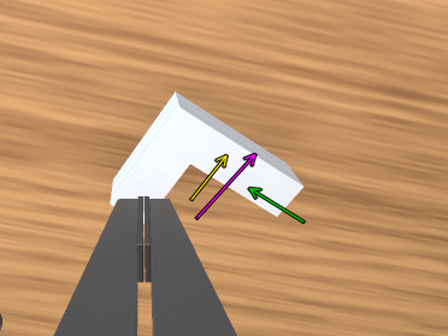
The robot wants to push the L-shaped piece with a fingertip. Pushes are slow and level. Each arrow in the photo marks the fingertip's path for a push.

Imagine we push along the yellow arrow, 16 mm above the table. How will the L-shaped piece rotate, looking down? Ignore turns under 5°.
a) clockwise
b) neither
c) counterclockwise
c
